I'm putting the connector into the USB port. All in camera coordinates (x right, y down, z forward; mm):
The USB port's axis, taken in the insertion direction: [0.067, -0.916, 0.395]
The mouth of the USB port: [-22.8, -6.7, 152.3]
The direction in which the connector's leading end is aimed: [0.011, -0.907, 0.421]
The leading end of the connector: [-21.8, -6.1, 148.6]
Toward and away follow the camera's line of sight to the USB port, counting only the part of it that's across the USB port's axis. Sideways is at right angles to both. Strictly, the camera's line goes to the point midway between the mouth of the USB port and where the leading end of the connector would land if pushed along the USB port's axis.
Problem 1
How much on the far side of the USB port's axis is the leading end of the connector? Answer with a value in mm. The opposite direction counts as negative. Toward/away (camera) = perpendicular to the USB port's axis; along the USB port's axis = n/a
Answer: -3.3

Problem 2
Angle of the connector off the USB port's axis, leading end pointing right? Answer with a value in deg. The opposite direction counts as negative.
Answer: -3

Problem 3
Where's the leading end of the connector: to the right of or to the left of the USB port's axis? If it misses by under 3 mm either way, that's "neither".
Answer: neither

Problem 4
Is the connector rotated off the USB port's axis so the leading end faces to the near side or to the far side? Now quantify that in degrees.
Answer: far side, 2°
